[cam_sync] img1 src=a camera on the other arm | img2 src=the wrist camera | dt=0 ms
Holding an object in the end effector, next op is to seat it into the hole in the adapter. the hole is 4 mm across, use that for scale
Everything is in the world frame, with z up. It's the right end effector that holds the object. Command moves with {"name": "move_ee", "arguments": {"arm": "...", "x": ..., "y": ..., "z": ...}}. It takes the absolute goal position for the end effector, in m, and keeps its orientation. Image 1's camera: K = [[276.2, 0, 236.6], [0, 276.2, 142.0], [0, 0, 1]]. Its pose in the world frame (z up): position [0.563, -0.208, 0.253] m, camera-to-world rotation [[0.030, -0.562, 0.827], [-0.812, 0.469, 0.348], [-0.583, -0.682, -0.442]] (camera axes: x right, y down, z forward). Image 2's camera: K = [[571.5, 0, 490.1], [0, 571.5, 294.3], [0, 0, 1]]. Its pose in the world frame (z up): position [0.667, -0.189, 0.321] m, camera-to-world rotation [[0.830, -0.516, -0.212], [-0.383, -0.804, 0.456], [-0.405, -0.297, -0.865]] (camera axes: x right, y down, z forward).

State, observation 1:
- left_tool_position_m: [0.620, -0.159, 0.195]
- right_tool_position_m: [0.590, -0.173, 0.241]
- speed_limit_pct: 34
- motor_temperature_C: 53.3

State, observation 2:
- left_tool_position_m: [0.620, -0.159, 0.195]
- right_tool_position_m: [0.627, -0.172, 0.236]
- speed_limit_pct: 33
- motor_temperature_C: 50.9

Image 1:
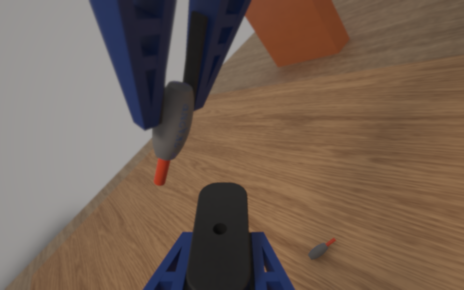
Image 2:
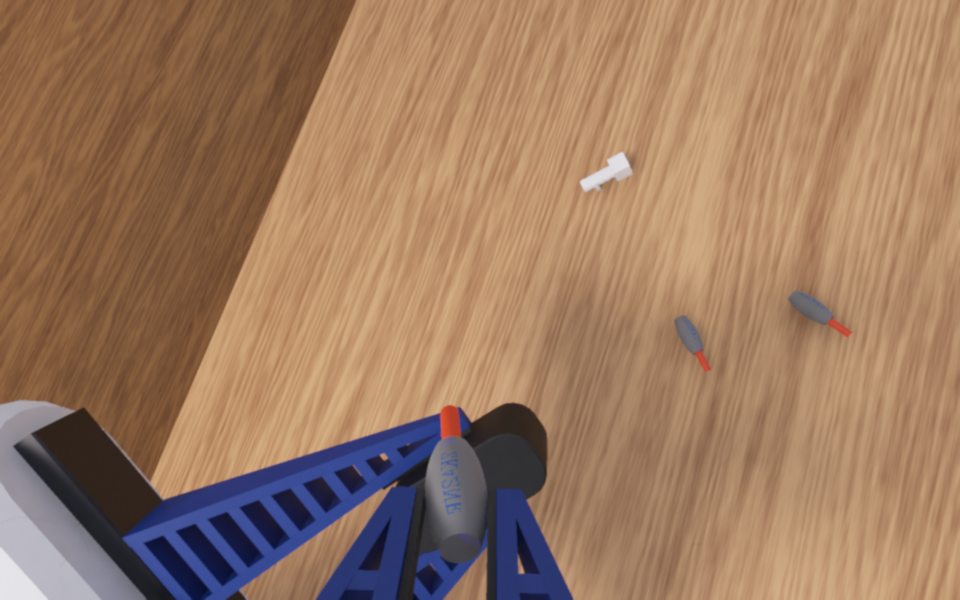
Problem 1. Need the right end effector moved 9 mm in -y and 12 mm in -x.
{"name": "move_ee", "arguments": {"arm": "right", "x": 0.615, "y": -0.181, "z": 0.236}}

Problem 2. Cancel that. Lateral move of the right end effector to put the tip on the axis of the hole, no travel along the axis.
{"name": "move_ee", "arguments": {"arm": "right", "x": 0.615, "y": -0.188, "z": 0.225}}

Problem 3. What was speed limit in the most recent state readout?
33%
